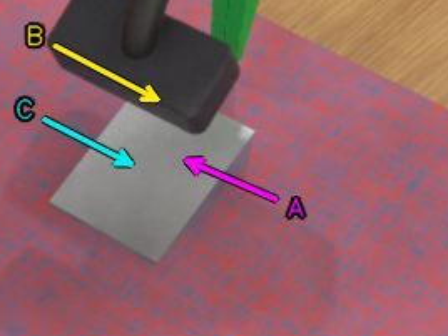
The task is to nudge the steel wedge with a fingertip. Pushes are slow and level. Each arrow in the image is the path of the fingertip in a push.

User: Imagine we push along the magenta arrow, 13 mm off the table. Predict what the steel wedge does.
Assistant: It slides along with almost no turn.
